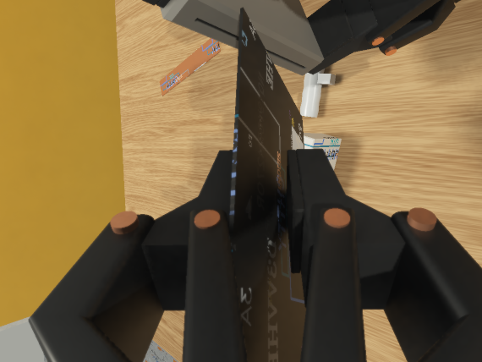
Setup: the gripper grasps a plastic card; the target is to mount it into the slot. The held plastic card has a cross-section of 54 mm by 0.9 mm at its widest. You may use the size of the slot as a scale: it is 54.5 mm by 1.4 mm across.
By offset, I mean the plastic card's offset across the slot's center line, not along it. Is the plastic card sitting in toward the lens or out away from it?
out
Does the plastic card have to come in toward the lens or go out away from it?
in
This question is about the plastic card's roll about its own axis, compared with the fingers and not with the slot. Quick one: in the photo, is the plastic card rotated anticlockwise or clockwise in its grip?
It's rotated anticlockwise in its grip.
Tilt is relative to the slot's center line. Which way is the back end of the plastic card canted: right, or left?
It's canted left.
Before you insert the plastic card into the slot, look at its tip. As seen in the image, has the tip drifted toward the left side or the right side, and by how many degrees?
The right side, 14 degrees
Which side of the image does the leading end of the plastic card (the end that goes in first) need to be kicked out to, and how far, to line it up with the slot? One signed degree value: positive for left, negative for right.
14°
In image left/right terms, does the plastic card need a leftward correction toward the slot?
Yes
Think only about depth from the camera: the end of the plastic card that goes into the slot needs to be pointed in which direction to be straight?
Toward the camera
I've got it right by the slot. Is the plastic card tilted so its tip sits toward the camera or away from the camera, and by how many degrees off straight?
Tip away from the camera, 16°
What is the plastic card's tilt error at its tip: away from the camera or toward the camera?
The tip is off by 16° away from the camera.
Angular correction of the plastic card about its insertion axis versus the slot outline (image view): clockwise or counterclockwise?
counterclockwise
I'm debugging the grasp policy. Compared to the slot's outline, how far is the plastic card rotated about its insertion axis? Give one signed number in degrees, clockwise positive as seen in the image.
21°
